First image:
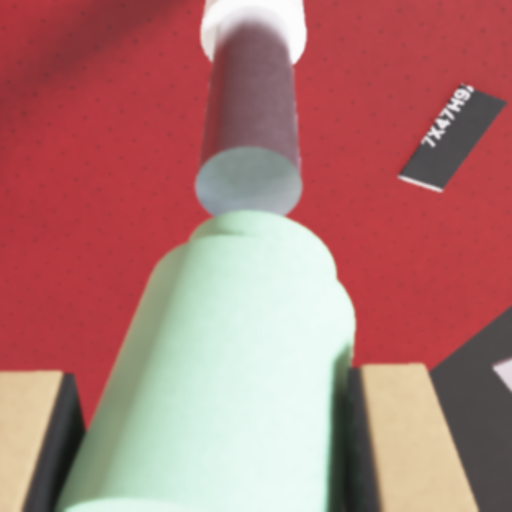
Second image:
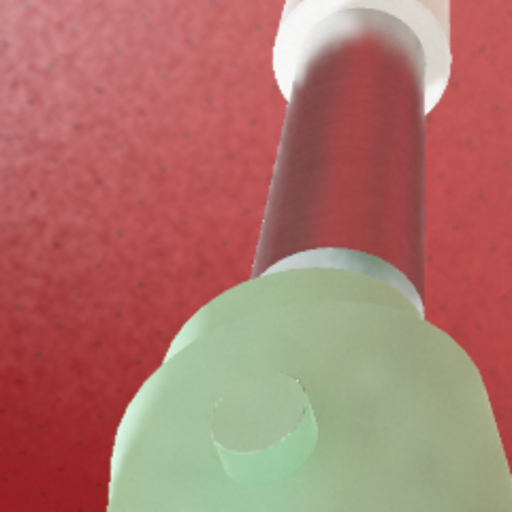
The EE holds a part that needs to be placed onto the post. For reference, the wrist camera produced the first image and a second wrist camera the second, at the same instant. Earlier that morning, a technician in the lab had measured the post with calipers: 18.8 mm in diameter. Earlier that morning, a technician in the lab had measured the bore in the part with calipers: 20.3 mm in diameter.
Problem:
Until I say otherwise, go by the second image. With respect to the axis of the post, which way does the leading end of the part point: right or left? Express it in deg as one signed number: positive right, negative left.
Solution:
-10
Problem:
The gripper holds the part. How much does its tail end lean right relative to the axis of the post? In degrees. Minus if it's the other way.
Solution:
10
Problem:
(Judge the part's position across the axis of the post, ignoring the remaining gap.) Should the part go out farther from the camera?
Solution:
Yes
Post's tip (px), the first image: [248, 188]
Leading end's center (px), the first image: [259, 266]
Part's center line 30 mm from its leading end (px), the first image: [213, 464]
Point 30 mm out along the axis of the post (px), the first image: [244, 346]
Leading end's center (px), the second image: [300, 373]
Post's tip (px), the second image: [334, 320]
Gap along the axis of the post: 12.4 mm
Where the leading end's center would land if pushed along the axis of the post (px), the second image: [312, 280]
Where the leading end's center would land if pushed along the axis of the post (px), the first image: [260, 209]
